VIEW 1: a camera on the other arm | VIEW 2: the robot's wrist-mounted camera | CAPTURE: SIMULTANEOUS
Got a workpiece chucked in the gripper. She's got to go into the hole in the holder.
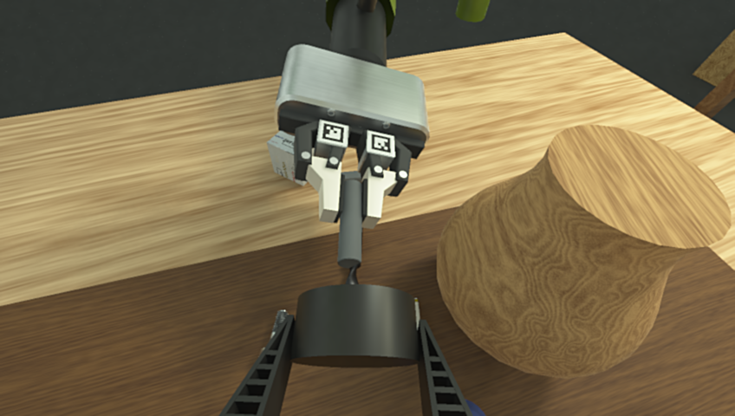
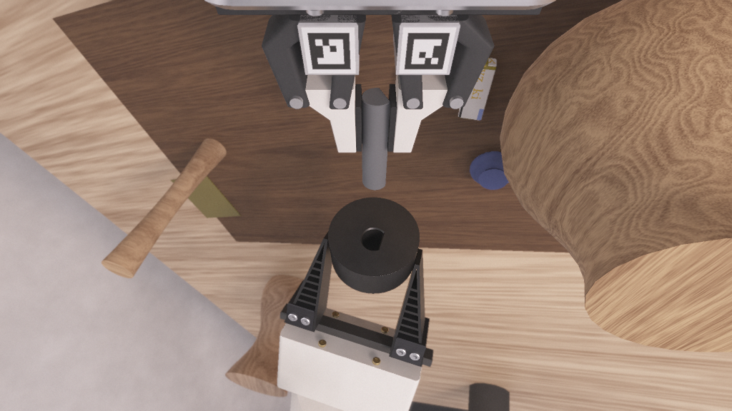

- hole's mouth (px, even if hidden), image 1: (358, 300)
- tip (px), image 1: (349, 263)
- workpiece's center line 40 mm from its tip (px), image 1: (351, 197)
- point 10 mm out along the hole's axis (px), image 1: (359, 275)
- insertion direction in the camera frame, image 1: [-0.01, 0.85, -0.53]
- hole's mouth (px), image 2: (373, 239)
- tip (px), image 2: (374, 181)
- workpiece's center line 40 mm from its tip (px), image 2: (376, 113)
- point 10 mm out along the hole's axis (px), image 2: (374, 228)
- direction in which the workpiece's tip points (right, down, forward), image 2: [0.00, 0.61, 0.79]
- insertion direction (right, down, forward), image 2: [0.00, 0.58, 0.81]
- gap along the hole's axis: 22.5 mm
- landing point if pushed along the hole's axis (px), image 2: (373, 207)
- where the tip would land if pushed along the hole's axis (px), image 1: (347, 311)
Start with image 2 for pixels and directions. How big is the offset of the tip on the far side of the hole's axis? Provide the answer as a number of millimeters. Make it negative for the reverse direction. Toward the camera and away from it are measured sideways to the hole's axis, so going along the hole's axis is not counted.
19.2
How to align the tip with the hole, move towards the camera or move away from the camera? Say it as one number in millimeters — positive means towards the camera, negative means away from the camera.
19.2
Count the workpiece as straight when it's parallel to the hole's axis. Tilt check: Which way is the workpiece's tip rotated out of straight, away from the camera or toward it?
The tip is rotated 2° toward the camera.
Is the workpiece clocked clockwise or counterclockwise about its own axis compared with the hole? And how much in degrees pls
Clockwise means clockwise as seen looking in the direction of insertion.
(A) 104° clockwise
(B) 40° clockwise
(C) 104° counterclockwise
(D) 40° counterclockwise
D
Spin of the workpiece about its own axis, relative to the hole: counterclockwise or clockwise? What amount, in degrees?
counterclockwise, 40°
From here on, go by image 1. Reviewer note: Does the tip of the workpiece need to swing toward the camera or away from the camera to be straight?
The tip needs to swing 2° away from the camera.
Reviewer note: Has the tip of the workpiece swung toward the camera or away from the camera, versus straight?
The tip has swung 2° toward the camera.
